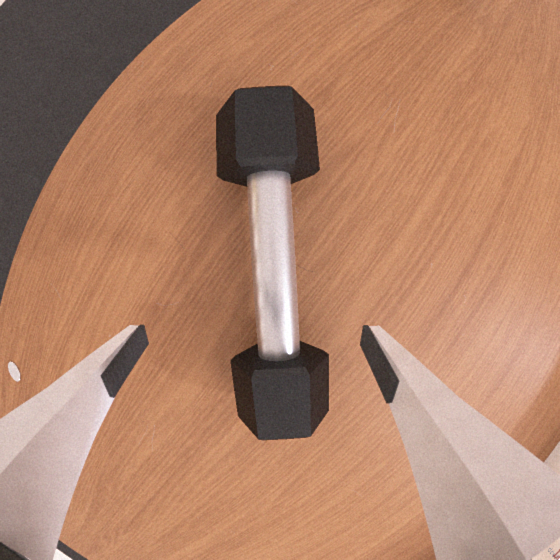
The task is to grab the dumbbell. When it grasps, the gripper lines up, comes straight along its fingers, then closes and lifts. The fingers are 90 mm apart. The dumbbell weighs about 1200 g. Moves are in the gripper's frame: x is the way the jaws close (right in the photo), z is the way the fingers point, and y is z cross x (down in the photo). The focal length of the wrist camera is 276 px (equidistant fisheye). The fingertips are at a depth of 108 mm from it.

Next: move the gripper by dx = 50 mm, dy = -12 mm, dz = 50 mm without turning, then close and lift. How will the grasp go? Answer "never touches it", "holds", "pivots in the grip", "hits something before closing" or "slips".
hits something before closing

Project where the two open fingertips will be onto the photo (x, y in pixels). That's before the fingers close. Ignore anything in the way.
(266, 268) and (417, 268)

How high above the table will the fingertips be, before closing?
25 mm

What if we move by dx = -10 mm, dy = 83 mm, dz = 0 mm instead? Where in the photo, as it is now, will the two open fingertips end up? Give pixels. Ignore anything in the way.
(168, 446) and (319, 451)

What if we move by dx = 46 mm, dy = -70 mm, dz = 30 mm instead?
(253, 156) and (440, 169)

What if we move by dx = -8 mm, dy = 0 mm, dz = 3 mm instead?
(133, 329) and (339, 331)

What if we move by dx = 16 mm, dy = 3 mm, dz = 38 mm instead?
(202, 301) and (368, 300)

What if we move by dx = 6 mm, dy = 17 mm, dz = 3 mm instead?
(169, 363) and (365, 362)

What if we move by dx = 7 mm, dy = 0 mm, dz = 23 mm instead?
(177, 309) and (361, 309)
